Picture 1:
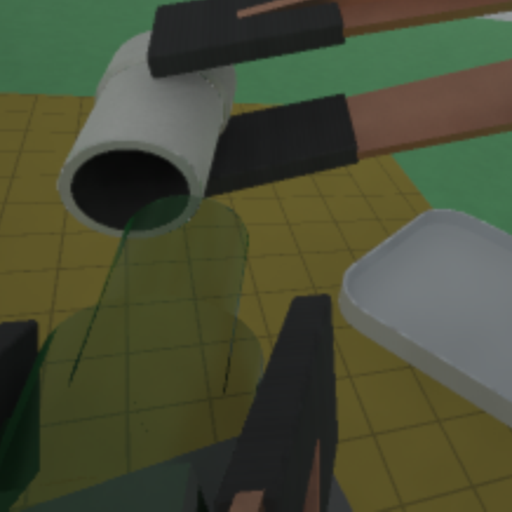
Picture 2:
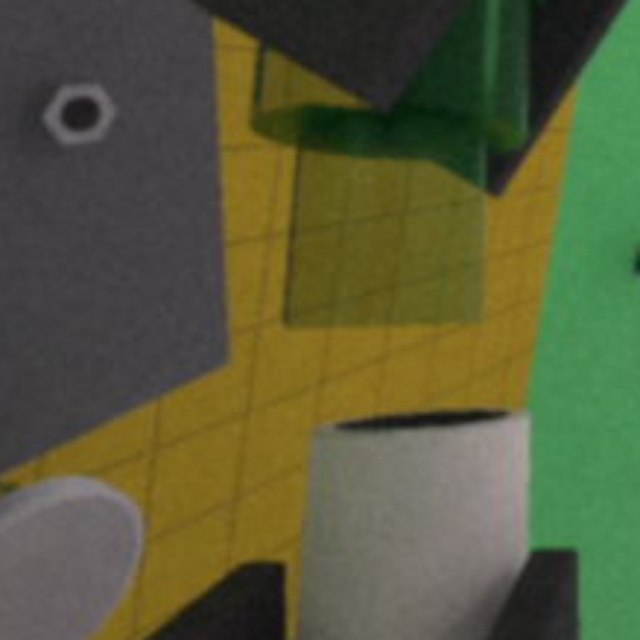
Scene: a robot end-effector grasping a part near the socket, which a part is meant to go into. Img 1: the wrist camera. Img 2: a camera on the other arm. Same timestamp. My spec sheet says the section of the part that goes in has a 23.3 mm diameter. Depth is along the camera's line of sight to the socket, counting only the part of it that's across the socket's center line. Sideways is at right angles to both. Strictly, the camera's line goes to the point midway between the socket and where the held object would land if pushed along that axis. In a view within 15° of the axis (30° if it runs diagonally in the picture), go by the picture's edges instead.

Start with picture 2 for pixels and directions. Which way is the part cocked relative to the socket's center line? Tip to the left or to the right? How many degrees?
0.0°
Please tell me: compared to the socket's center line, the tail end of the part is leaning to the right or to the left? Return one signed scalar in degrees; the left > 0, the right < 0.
0.0
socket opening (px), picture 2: (424, 419)
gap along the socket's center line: 13 mm
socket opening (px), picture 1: (131, 191)
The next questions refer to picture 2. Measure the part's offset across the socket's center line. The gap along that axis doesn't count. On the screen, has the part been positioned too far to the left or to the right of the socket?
It has been positioned too far to the left.
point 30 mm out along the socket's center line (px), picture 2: (433, 208)
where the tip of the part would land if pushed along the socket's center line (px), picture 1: (201, 185)
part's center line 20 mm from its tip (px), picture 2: (393, 171)
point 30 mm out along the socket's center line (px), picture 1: (78, 329)
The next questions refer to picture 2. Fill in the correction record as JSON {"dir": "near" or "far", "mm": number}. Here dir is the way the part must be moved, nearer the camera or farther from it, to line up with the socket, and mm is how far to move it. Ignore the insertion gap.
{"dir": "far", "mm": 13}
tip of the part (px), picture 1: (188, 236)
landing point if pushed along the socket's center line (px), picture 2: (378, 433)
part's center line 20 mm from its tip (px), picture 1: (162, 336)
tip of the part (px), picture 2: (385, 325)
